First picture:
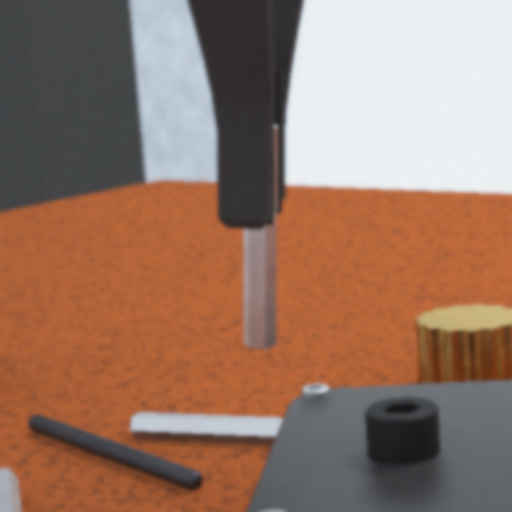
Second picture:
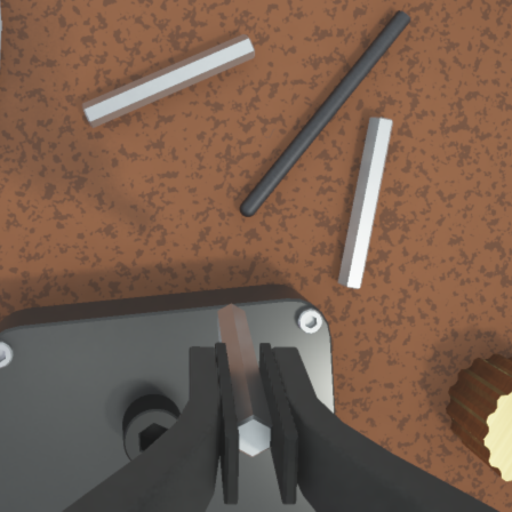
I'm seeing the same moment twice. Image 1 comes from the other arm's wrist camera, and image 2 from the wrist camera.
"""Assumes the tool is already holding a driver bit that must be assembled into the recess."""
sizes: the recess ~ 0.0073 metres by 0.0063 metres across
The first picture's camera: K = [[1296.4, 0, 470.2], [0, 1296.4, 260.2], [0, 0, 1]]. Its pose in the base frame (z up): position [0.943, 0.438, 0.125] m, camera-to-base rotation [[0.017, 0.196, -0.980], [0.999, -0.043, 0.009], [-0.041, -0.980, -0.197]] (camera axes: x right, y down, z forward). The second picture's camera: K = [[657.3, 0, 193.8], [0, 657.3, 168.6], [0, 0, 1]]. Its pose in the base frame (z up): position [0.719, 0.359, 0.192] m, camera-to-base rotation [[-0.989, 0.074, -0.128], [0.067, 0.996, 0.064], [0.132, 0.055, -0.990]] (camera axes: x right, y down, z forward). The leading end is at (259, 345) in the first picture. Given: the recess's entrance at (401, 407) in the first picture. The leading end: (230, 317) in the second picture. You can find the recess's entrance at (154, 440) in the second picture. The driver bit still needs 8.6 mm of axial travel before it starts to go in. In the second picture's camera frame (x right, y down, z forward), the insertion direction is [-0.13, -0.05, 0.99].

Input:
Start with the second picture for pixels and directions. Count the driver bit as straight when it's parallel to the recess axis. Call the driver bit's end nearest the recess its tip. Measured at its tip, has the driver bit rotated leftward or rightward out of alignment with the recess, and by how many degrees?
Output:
Rightward, 8.2°
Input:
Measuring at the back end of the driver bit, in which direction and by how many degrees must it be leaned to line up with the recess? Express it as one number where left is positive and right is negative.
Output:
-8.2°
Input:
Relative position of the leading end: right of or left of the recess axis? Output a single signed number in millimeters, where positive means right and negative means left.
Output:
23.5
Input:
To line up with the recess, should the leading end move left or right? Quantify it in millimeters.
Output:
Left, 23.5 mm
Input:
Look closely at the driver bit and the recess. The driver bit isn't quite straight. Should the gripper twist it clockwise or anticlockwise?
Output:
anticlockwise
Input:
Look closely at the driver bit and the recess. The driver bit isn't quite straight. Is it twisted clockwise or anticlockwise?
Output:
clockwise
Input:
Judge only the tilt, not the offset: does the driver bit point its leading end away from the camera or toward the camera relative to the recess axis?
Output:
Toward
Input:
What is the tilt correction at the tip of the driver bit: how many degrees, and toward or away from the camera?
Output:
3.3° away from the camera
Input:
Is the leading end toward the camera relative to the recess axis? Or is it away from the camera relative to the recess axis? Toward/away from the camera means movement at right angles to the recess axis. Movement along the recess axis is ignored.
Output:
Toward
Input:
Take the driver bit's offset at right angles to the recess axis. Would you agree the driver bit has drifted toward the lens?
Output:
Yes
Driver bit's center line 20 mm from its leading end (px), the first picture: (260, 248)
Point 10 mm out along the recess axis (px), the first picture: (398, 355)
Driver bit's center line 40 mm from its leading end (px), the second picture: (249, 421)
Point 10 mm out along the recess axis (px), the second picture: (158, 463)
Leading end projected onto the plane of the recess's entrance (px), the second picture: (223, 306)
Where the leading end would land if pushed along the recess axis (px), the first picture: (263, 387)
